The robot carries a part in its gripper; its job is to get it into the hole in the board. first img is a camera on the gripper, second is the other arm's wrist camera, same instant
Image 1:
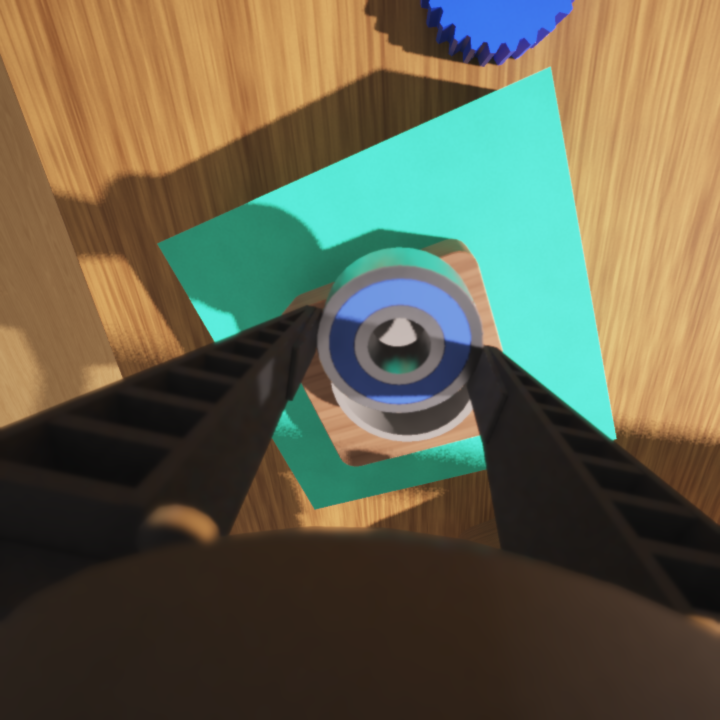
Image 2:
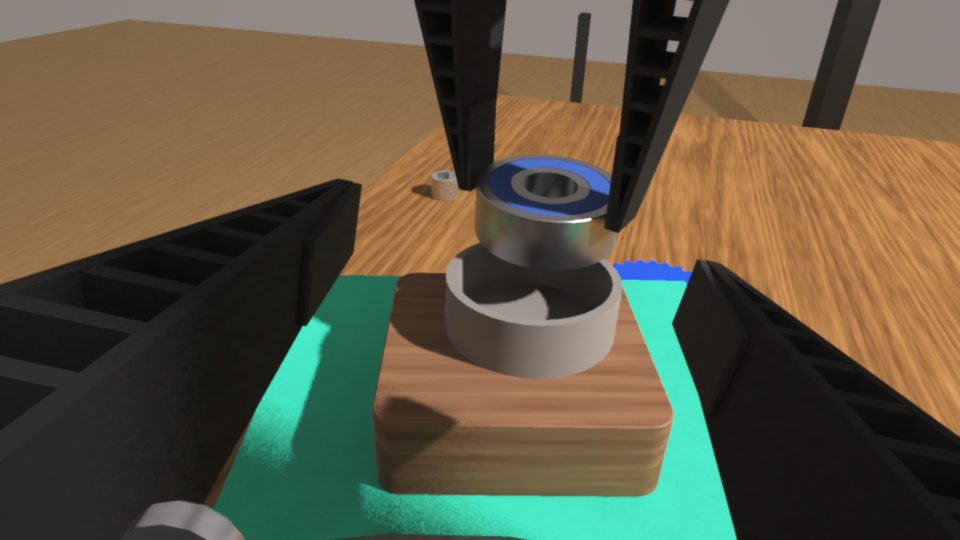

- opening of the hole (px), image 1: x=405, y=379
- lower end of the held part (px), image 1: x=397, y=321
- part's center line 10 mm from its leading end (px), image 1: x=398, y=337
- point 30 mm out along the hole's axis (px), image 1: x=405, y=437
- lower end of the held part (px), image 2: x=544, y=230
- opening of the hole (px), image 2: x=533, y=275
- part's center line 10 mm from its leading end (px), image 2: x=548, y=201
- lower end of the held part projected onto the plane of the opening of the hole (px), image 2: x=543, y=241
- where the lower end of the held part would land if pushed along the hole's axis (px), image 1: x=398, y=316

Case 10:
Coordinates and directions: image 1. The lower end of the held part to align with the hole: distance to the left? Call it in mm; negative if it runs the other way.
-2.8

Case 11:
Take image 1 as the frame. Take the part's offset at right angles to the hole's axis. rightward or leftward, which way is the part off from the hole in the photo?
leftward

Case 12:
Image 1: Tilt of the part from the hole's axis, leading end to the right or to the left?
left

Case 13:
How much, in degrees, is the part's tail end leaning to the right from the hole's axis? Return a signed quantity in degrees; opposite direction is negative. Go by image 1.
2

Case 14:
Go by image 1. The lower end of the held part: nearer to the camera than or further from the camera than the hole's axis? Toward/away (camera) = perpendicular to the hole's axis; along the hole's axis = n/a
nearer

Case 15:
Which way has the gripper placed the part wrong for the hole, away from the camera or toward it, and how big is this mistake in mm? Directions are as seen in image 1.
Toward the camera, 21.1 mm.

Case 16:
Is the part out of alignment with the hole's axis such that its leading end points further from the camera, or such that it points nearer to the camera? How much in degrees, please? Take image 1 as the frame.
4° nearer

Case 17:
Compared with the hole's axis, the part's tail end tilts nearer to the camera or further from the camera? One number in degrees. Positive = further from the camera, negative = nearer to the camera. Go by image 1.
4

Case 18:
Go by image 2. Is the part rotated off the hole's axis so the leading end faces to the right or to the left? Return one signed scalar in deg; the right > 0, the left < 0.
-1

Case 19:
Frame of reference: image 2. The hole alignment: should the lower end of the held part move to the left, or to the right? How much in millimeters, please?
2.1 mm left
